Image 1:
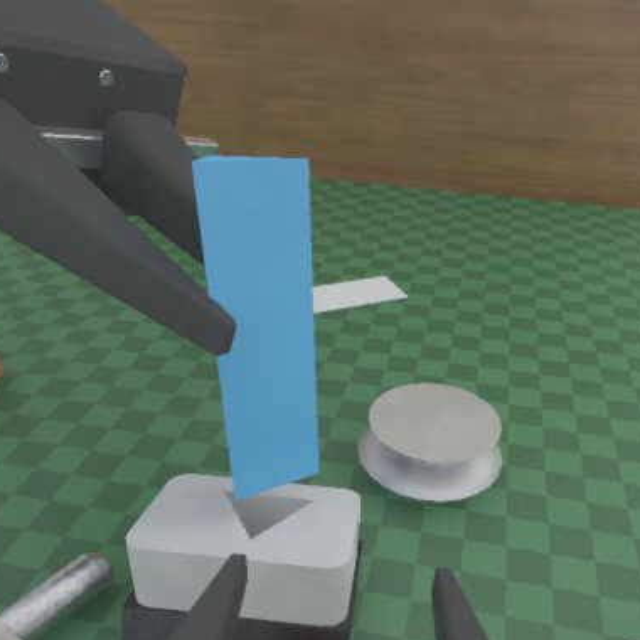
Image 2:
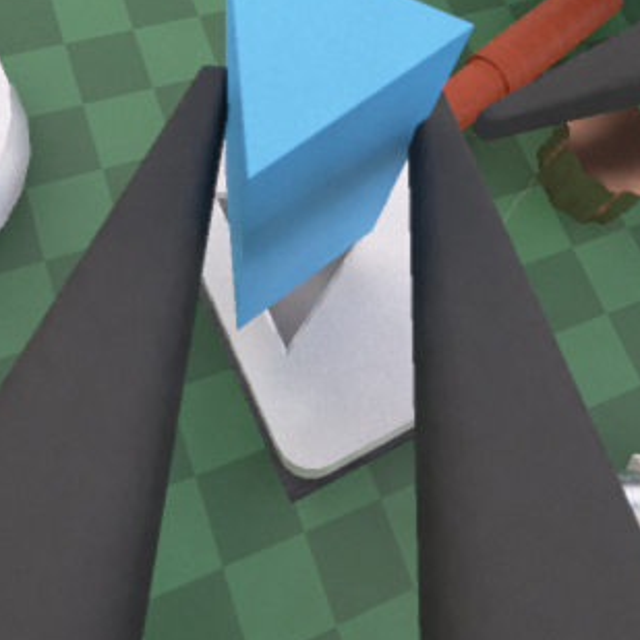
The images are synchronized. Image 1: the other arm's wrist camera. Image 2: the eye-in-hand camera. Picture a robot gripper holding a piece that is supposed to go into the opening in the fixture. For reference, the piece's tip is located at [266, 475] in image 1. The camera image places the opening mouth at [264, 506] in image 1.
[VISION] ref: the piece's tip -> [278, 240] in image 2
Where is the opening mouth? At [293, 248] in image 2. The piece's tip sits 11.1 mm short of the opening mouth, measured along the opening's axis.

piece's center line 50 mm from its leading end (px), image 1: [253, 332]
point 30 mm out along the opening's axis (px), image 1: [262, 429]
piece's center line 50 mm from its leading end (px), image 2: [294, 159]
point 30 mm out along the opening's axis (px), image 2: [293, 204]
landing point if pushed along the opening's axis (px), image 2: [279, 254]
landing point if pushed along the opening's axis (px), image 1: [266, 502]
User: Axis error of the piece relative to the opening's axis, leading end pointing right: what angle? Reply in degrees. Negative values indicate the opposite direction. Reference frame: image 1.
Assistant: 3.3
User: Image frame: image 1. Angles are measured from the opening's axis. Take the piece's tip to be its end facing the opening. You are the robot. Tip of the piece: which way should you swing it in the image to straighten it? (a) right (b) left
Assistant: b
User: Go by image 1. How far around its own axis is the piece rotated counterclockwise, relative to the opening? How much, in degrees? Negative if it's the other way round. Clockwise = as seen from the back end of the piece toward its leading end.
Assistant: -19.7
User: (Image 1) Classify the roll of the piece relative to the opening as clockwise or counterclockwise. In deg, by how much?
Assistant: clockwise, 19.7 degrees
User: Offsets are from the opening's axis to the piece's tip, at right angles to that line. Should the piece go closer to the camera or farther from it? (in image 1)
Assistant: Closer
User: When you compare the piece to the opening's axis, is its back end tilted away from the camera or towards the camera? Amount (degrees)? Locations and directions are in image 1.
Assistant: towards, 1.9 degrees
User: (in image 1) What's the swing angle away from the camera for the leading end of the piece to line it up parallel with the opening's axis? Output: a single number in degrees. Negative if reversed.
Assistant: -1.9
